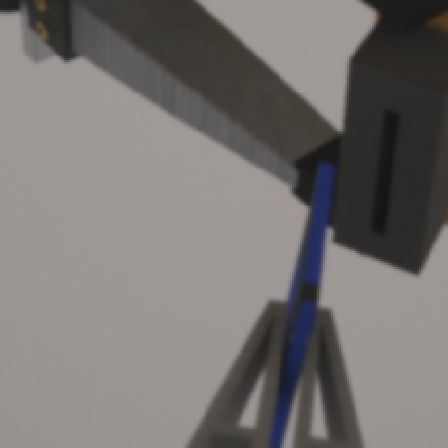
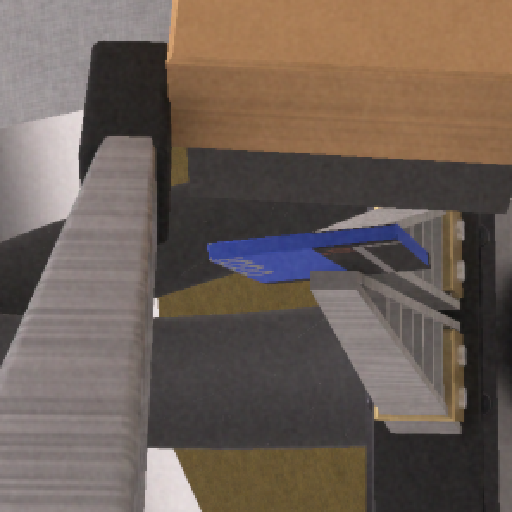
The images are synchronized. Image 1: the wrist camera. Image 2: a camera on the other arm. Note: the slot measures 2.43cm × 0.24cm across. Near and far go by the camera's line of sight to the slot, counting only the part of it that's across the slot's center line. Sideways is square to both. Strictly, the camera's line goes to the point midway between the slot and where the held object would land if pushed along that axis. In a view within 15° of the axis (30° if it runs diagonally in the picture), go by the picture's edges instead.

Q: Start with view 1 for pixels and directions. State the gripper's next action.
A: Swing the held SD card's rear end 14° to the left and 20° away from the viewer, pivoting on its leading end. Twist it 5° anticlockwise, as seen from its rear end. Shift the held SD card 4.4 mm to the right and 6.6 mm toward the viewer. Then push it straight in.

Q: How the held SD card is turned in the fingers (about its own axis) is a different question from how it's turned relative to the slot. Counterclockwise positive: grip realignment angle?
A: +5°
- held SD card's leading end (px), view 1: (310, 235)
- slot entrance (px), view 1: (384, 175)
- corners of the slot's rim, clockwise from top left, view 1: (384, 108), (400, 113), (384, 236), (369, 230)
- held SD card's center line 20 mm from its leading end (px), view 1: (298, 321)
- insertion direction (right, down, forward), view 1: [0.44, -0.49, 0.75]
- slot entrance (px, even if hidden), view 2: (348, 152)
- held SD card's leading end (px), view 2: (301, 241)
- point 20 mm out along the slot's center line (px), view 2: (336, 228)
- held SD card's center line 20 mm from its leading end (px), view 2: (331, 260)
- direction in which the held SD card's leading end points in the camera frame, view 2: [-0.26, -0.19, -0.95]
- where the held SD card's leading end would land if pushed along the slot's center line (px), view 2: (305, 196)
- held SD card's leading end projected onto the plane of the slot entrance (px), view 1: (342, 184)
